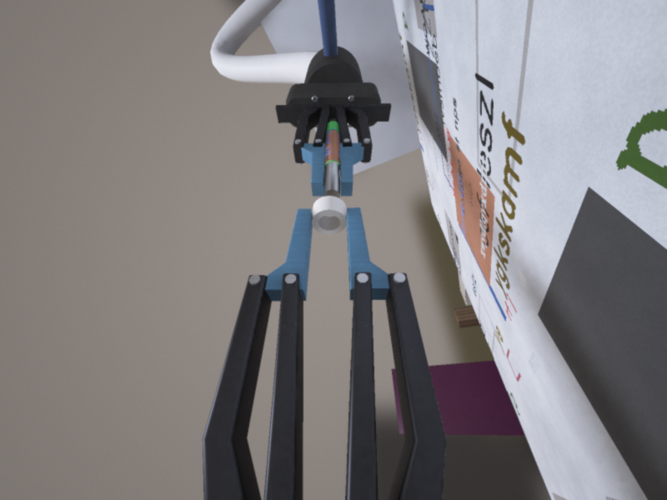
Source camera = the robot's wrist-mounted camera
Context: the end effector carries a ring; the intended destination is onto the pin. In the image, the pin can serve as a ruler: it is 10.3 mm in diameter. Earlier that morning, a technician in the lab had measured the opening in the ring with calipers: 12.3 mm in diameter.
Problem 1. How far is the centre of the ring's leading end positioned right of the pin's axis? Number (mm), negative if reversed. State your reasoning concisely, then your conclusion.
Leading end at (329, 208), pin at (331, 196)
Gap along the axis ≈ 10.4 mm
Pushed straight on, it lands at (329, 197)
Its miss has a component of 2.0 px left
Scale that way ≈ 1.62 px/mm
Offset = 2.0 / 1.62 = 1.2 mm
Final answer: -1.2
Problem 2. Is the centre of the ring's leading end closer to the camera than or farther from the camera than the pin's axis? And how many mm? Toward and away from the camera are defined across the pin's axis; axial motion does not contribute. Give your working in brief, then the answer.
Leading end at (329, 208), pin at (331, 196)
Gap along the axis ≈ 10.4 mm
Pushed straight on, it lands at (329, 197)
Its miss has a component of 1.1 px farther from the camera
Scale that way ≈ 1.3 px/mm
Offset = 1.1 / 1.3 = 0.8 mm
Final answer: Farther, 0.8 mm
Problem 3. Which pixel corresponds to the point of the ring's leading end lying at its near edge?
(329, 195)
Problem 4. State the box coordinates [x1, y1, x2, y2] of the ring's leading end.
[313, 195, 346, 220]
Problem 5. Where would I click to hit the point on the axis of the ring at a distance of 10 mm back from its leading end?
(329, 220)
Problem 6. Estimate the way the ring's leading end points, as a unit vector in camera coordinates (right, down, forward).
[0.01, -0.79, 0.62]
